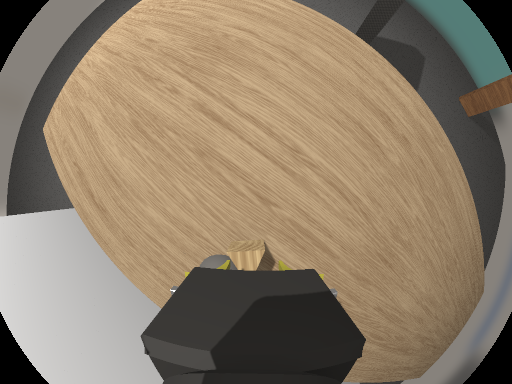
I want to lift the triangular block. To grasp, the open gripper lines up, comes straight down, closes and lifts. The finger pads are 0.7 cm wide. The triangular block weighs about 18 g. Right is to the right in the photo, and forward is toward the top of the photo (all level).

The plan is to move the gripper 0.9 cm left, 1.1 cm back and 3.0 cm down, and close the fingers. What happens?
It's held firmly, and lifts cleanly.

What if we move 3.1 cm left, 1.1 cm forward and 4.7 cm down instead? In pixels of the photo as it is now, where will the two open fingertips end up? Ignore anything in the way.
(208, 235) and (245, 237)

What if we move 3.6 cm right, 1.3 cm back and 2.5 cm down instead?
(269, 264) and (309, 263)
